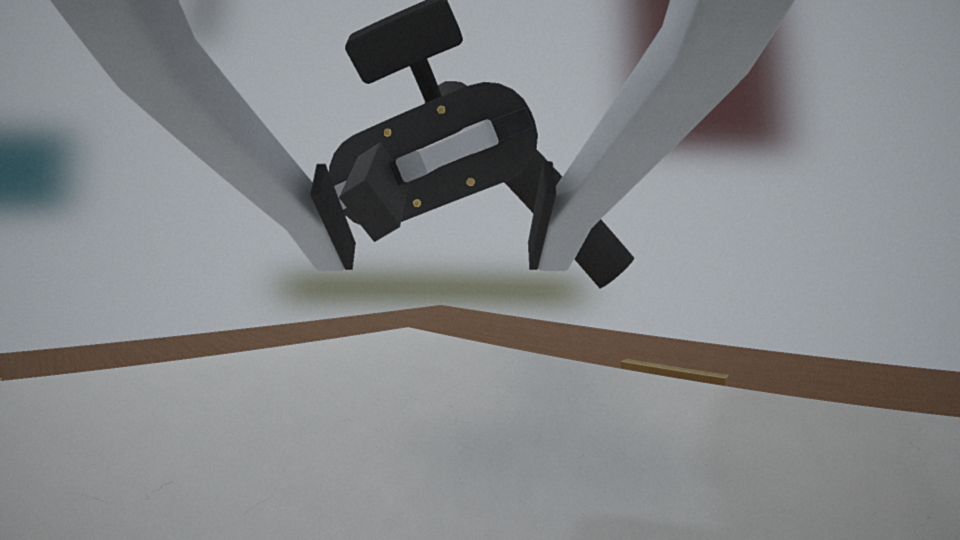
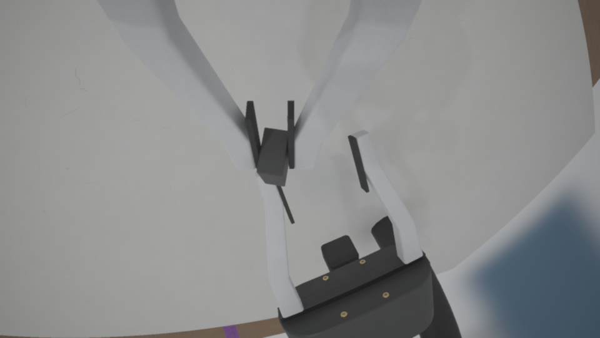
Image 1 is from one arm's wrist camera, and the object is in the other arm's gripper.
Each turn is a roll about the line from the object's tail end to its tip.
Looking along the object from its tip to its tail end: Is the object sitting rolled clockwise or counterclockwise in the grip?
counterclockwise
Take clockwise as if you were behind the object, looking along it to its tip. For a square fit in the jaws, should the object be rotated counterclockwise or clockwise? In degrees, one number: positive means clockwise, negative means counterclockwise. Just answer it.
-9.0
